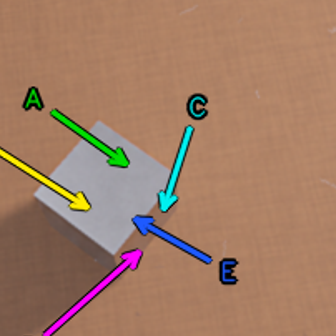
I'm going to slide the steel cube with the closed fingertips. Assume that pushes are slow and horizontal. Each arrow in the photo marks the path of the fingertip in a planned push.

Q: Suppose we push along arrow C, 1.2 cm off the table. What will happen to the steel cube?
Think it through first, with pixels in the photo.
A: The push goes from [189, 128] to [163, 208].
In the photo, it goes mostly down.
The center of mass is at [110, 202]. Projected to the push's height, it's at [111, 207].
The push's line passes right of the center of mass.
Pushing down, right of the center of mass, turns it clockwise.
Answer: It slides, and turns clockwise by about 25° (seen from above).
